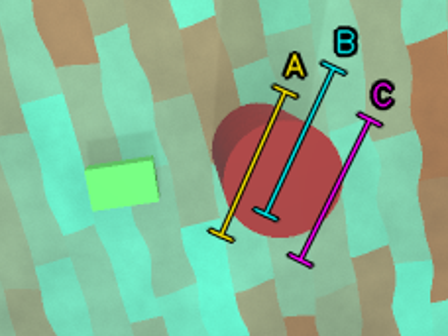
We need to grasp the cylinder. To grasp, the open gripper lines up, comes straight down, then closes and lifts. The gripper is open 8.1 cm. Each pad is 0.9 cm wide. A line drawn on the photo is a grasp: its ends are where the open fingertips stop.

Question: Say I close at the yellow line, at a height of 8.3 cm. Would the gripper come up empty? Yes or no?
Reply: No
